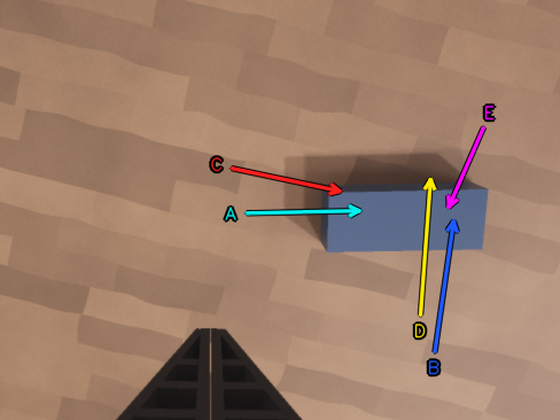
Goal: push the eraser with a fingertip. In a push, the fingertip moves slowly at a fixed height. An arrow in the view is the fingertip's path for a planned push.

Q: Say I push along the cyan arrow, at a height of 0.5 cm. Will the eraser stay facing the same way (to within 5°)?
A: Yes.
